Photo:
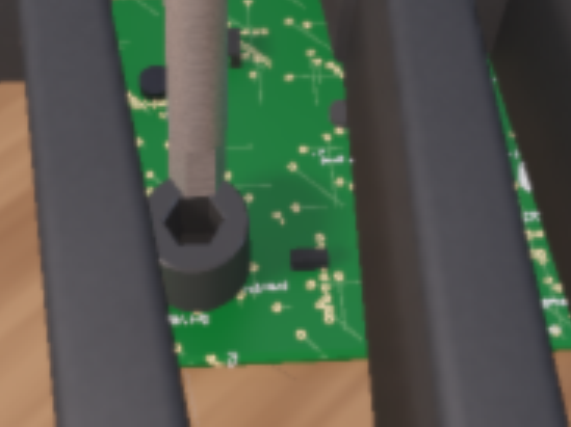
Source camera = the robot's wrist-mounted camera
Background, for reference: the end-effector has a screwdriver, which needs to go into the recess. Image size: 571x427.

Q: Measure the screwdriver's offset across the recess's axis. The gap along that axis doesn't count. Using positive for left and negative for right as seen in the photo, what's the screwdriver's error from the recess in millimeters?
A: -1.2 mm
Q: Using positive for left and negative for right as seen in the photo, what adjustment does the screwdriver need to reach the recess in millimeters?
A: +1.2 mm
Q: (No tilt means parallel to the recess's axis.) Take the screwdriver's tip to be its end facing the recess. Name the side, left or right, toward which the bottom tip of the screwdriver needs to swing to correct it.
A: right
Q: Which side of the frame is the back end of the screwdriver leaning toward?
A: Right
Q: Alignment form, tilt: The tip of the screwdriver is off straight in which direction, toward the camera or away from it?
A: The tip is off straight by 3° toward the camera.
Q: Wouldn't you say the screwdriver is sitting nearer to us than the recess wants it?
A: Yes
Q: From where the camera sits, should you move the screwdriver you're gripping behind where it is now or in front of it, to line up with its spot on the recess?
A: Behind
